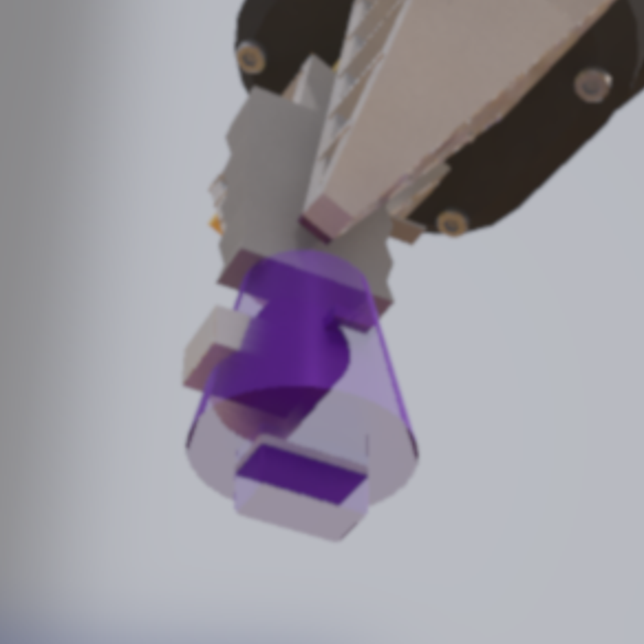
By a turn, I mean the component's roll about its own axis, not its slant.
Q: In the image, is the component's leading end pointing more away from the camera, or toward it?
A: Toward
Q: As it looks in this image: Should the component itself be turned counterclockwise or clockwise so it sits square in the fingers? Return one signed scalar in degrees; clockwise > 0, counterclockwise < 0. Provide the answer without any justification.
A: 5
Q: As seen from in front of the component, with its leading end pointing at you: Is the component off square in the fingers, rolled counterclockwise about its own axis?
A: Yes
